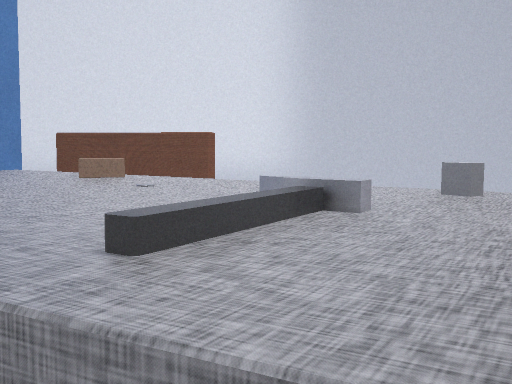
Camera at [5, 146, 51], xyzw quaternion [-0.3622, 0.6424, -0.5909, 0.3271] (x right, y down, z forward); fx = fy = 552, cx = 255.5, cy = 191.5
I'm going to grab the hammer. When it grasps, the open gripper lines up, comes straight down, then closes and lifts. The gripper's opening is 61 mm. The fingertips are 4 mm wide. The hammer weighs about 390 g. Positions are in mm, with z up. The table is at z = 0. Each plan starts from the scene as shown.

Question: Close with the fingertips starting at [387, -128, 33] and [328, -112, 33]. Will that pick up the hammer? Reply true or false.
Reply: false

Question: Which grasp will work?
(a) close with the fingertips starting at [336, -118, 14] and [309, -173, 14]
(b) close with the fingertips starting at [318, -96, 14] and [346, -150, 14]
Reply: (b)

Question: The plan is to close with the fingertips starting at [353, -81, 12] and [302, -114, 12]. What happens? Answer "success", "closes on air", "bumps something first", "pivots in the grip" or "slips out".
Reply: success

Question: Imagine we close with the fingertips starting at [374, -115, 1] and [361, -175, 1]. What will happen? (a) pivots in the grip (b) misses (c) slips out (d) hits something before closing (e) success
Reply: d

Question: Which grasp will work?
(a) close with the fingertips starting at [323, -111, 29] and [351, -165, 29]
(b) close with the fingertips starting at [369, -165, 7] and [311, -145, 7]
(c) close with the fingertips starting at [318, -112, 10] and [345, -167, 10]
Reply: (c)

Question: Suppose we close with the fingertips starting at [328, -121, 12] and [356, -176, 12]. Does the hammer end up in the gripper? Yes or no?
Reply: Yes

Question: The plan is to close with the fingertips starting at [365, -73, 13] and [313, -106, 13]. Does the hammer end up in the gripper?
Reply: Yes
